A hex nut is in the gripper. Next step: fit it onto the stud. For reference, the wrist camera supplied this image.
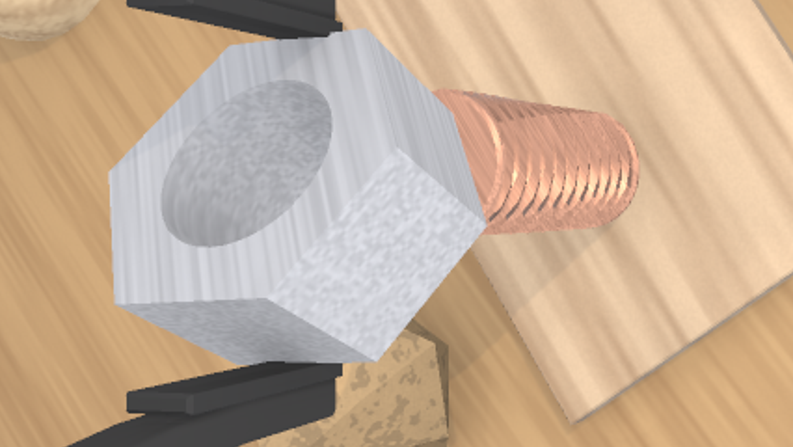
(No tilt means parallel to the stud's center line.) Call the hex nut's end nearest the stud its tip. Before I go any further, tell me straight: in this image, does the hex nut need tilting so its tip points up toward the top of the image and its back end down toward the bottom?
Yes
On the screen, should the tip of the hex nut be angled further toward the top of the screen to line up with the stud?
Yes
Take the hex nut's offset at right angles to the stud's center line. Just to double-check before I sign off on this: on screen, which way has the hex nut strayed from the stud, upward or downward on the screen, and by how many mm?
Downward, 11 mm
